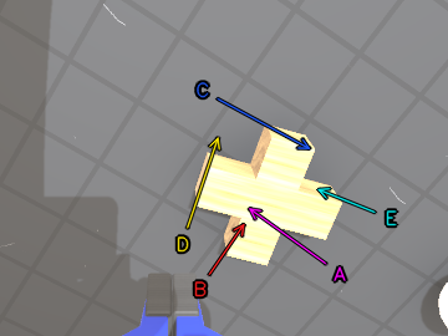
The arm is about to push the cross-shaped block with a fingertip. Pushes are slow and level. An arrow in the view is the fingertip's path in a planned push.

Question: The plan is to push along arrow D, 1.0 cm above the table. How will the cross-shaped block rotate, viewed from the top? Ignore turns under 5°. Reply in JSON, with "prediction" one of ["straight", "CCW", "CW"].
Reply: {"prediction": "CW"}

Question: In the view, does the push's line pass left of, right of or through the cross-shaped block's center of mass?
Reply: Left of it

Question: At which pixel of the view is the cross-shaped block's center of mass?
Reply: (266, 195)
